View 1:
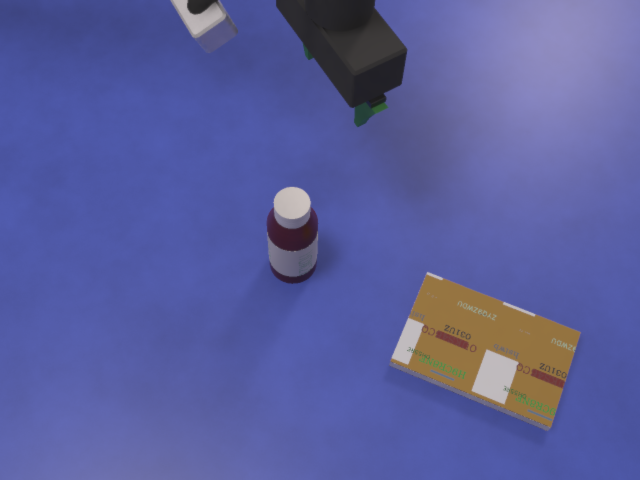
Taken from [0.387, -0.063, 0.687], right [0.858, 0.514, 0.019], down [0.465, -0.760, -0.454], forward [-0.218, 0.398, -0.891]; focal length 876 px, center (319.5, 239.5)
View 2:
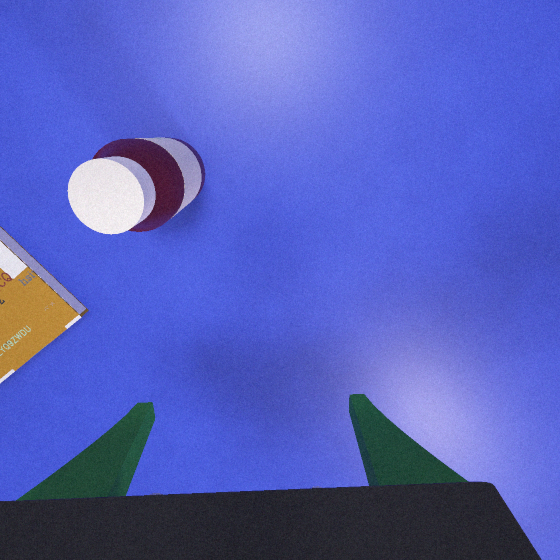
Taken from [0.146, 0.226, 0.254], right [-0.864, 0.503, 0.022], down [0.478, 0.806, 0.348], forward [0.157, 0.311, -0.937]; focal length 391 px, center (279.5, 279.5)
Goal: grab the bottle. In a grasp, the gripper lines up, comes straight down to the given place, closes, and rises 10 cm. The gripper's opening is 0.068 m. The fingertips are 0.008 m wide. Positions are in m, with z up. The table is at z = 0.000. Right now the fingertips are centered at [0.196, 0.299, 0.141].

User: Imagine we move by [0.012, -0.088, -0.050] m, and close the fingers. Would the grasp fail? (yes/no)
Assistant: no

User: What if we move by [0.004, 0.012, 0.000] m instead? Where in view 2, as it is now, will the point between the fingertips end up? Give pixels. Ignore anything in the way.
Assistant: [261, 434]

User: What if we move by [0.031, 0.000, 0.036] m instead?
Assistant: [148, 539]
